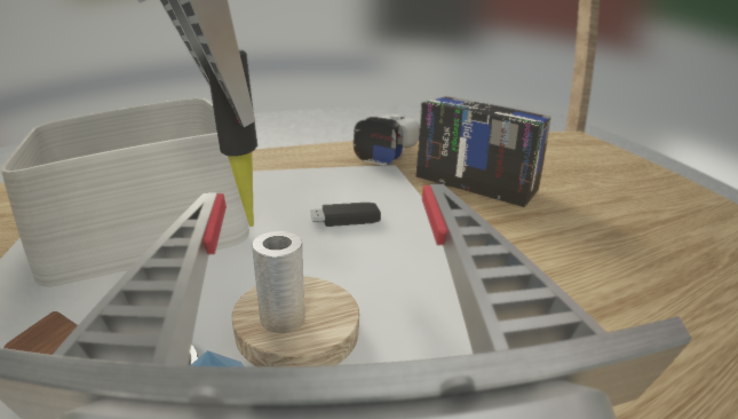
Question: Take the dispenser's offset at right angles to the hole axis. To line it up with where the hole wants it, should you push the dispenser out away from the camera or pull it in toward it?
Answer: Push out

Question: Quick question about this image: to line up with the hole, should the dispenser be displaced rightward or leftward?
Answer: It should be displaced rightward.

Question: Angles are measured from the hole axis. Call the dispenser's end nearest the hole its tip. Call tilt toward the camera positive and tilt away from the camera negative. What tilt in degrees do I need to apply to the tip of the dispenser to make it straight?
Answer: +2°

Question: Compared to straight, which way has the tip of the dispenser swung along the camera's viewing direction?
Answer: Away from the camera

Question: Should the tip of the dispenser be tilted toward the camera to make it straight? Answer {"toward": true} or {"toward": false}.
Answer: {"toward": true}

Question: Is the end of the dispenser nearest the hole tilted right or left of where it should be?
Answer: right

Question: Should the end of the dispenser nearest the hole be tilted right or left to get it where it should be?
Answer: left
